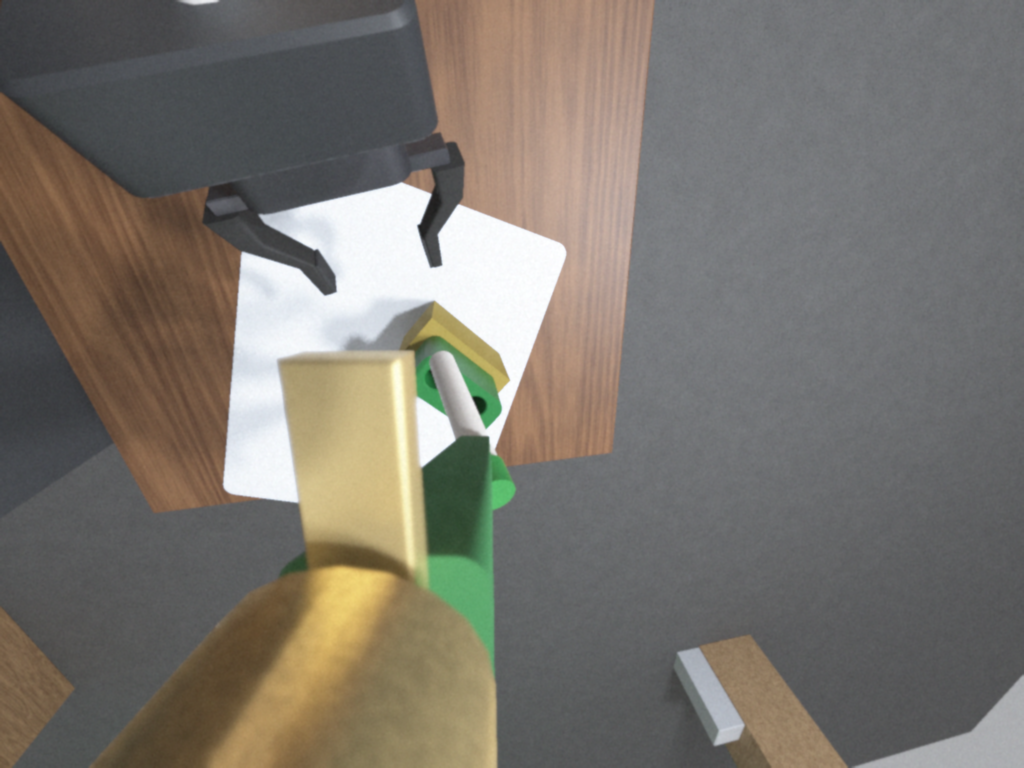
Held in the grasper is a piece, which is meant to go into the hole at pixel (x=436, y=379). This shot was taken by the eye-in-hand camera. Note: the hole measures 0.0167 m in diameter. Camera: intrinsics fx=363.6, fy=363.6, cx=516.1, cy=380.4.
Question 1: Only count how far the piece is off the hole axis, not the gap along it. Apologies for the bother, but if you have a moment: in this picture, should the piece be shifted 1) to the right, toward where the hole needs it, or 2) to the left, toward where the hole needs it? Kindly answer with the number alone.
2

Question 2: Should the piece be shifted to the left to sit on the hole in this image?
Yes

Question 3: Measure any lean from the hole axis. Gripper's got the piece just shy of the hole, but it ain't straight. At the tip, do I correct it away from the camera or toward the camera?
Away

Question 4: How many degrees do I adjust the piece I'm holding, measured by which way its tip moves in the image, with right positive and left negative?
13°

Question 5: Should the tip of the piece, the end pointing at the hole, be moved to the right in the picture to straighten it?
Yes

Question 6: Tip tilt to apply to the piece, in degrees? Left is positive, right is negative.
-13°

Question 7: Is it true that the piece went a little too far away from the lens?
No

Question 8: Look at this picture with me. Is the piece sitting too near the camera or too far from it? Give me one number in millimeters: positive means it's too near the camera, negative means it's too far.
+25.3 mm
